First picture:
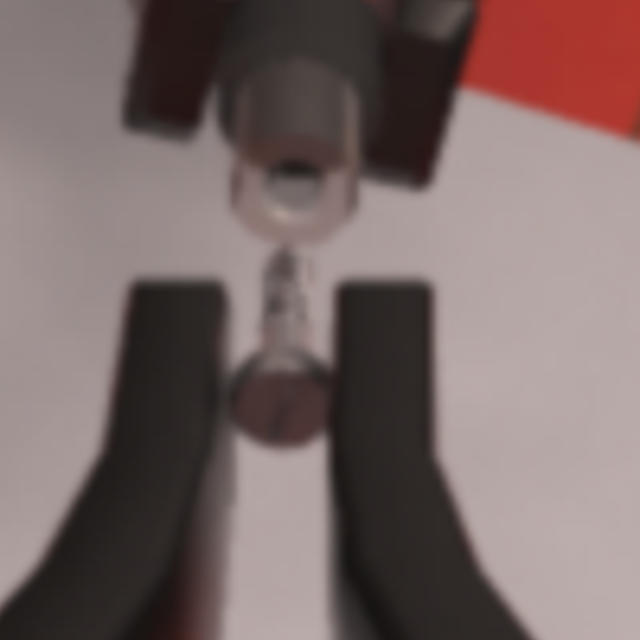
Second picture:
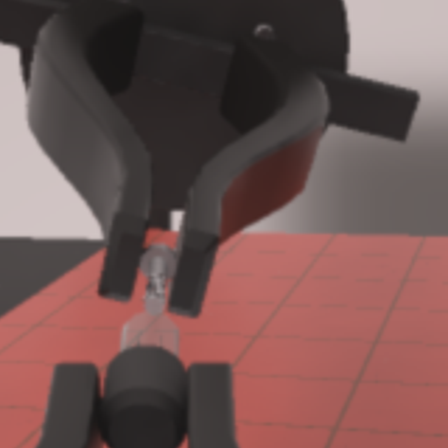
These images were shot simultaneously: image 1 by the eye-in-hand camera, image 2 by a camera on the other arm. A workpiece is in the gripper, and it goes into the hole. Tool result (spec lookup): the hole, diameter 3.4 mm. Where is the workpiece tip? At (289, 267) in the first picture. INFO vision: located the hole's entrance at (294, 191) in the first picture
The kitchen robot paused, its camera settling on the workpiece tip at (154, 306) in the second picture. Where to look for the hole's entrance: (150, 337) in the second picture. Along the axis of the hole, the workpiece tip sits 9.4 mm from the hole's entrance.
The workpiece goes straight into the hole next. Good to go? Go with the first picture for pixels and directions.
Yes. It's lined up and straight, so guide it straight in.
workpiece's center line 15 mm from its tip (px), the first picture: (282, 401)
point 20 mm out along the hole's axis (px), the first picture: (286, 359)
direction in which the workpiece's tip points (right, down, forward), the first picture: [0.00, -0.54, 0.84]
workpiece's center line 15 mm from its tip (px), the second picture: (158, 261)
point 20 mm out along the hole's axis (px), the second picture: (156, 274)
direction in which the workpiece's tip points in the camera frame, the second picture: [-0.03, 0.55, -0.84]
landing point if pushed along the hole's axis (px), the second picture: (151, 338)
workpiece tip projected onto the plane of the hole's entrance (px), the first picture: (293, 192)

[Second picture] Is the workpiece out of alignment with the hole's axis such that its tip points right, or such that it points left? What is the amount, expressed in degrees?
0 degrees
